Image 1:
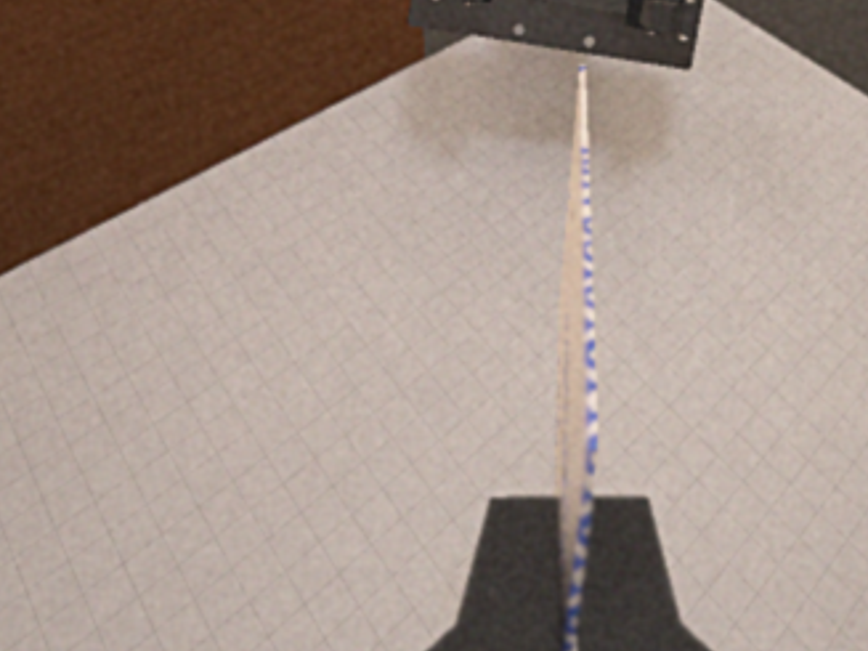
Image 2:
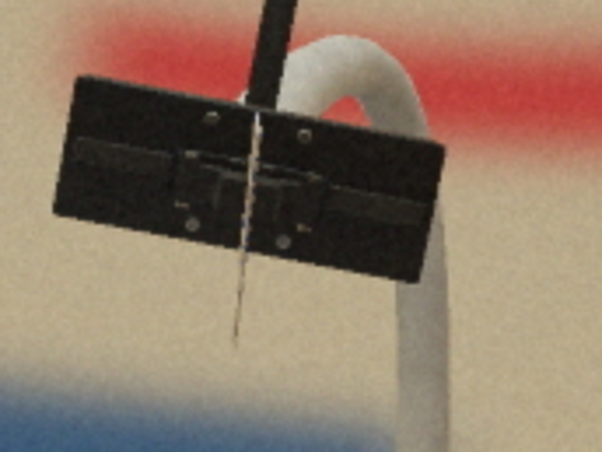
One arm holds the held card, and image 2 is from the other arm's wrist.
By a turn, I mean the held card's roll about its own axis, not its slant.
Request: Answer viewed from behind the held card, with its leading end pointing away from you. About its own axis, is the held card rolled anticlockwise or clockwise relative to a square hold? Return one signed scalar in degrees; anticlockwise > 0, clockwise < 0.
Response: -4
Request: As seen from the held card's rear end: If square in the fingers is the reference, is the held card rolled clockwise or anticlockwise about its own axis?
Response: clockwise
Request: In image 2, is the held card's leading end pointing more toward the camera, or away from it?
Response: toward
